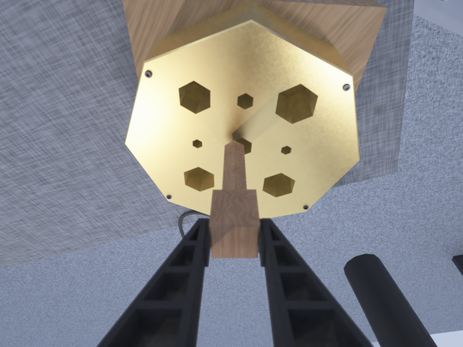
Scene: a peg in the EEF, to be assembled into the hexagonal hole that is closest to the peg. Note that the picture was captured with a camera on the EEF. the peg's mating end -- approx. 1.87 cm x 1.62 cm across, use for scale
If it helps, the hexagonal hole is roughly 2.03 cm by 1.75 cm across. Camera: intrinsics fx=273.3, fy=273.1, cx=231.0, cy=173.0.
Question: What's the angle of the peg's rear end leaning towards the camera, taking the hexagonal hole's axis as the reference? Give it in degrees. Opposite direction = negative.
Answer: +8.4

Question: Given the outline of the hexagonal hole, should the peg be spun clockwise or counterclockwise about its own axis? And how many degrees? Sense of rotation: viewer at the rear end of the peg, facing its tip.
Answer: Clockwise, 3.1°

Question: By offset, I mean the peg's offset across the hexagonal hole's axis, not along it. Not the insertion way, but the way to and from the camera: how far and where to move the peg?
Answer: 3.5 mm farther from the camera

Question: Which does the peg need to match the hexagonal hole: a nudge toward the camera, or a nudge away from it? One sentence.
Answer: It needs a nudge away from the camera.

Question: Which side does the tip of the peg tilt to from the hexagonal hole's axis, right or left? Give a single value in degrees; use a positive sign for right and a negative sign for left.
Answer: -3.0

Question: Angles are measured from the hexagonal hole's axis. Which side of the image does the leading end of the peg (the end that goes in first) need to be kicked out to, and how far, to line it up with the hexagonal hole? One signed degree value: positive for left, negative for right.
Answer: -3.0°

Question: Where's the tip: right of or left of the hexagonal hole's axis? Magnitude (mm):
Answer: Left, 6.1 mm

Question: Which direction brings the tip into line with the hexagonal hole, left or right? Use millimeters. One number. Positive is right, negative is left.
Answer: +6.1
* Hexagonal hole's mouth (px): x=241, y=147
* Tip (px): x=234, y=150
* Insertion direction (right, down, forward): [0.07, -0.67, 0.74]
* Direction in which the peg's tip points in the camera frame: [0.01, -0.56, 0.83]
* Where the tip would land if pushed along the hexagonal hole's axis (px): x=234, y=143
